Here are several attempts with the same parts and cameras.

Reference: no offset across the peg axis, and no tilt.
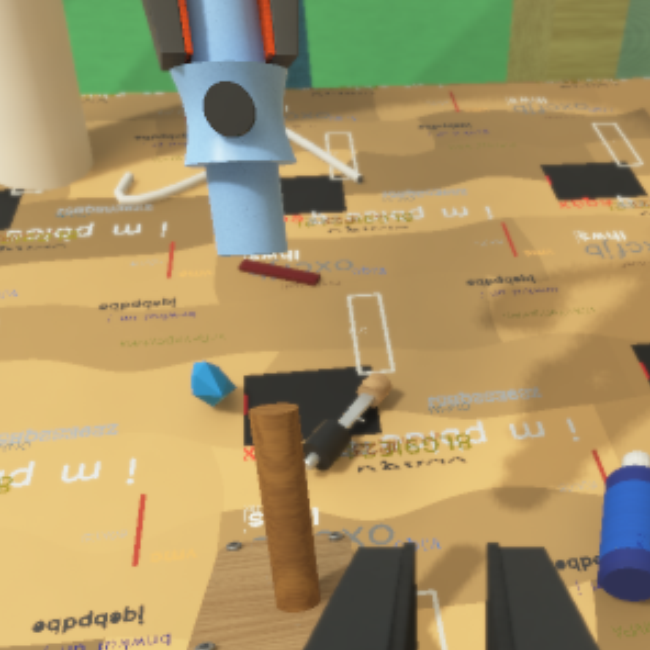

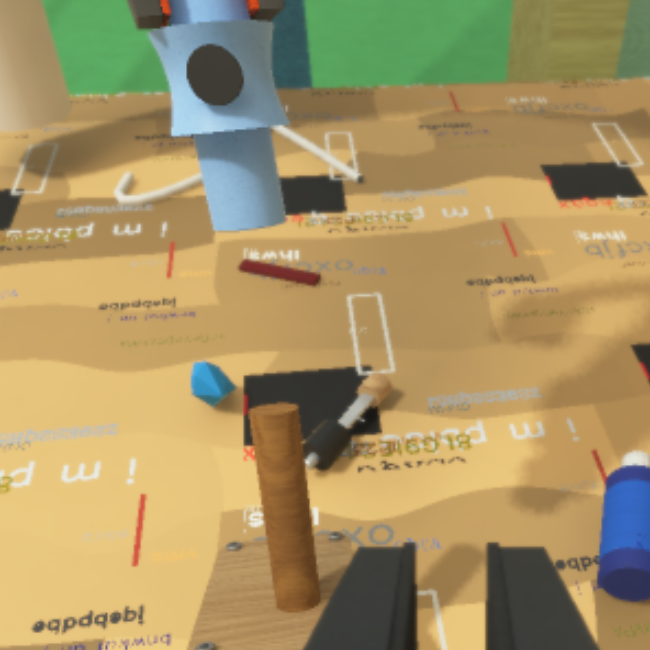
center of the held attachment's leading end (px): (250, 225)

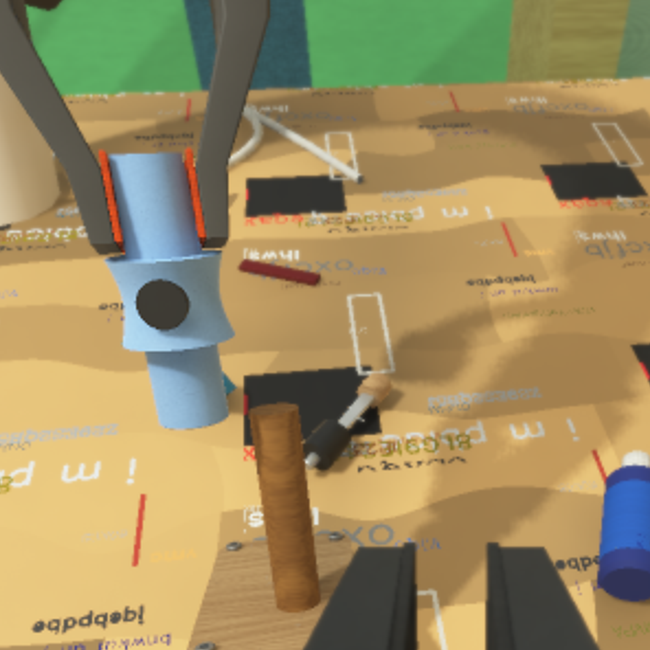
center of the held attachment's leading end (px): (194, 419)

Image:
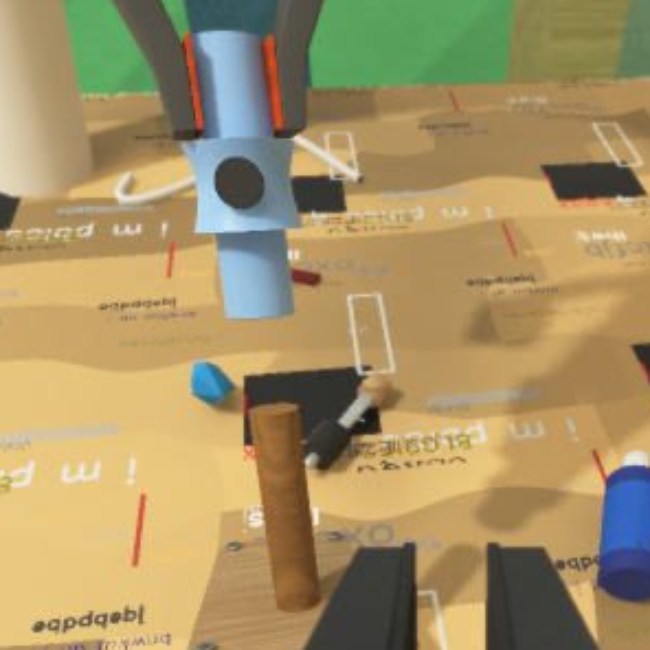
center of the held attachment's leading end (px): (261, 315)

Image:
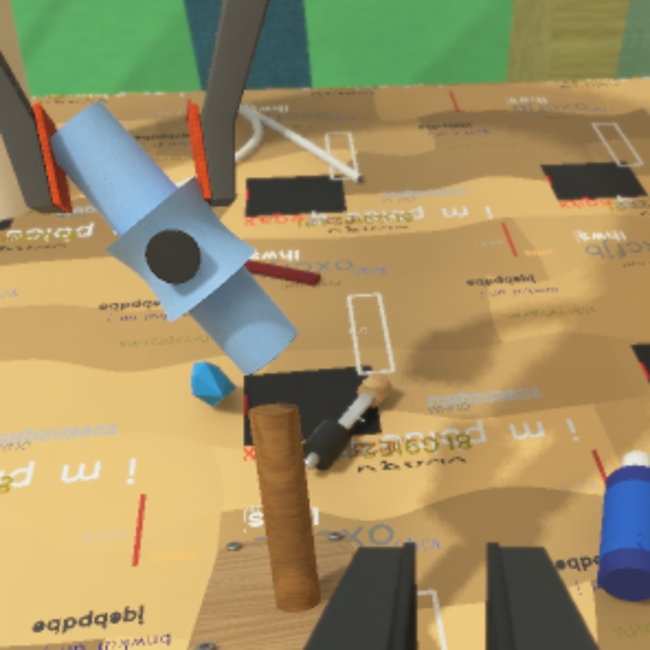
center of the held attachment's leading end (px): (271, 352)
